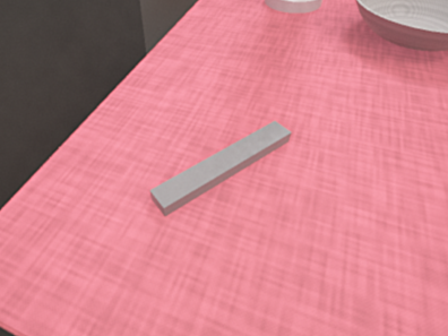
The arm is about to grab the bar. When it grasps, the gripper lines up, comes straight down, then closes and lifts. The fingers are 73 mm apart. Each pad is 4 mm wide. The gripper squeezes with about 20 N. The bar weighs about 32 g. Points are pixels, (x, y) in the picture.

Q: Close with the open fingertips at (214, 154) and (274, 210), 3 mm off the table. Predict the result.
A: It's held firmly, and lifts cleanly.
